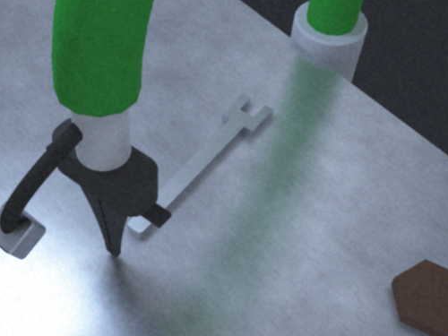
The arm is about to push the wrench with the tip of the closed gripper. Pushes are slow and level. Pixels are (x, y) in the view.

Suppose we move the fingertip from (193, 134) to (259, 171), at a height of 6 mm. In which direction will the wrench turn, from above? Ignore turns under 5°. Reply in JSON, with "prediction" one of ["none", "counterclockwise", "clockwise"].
{"prediction": "clockwise"}
